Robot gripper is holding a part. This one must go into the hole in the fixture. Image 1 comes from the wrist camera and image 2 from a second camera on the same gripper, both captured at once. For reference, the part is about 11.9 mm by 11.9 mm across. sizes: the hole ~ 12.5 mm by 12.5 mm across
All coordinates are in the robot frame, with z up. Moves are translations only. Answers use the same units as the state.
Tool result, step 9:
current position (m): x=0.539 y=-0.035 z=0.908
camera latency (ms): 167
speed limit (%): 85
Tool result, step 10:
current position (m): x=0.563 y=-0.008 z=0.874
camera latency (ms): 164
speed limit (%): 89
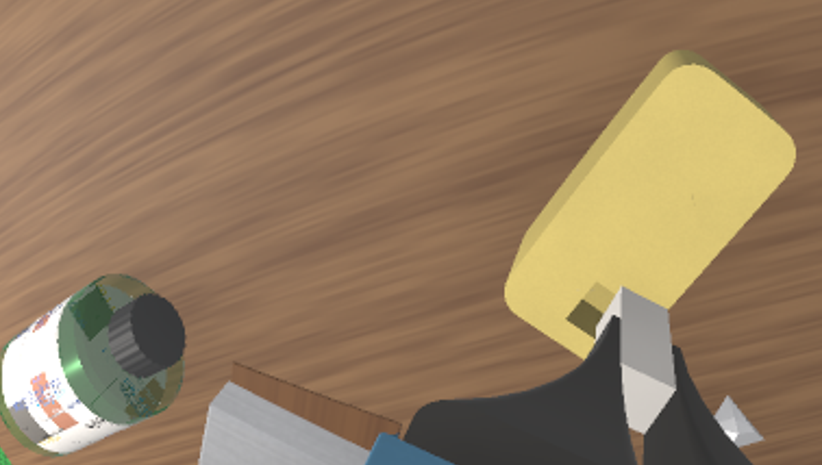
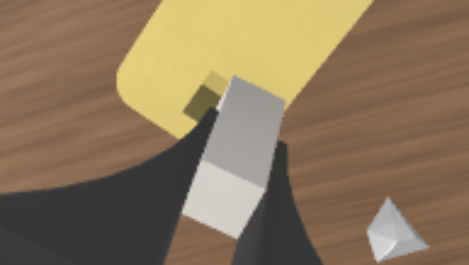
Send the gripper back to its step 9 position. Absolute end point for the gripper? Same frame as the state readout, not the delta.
x=0.539 y=-0.035 z=0.908

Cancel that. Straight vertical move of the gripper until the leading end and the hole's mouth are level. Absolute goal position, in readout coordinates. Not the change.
x=0.563 y=-0.008 z=0.868

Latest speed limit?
89%
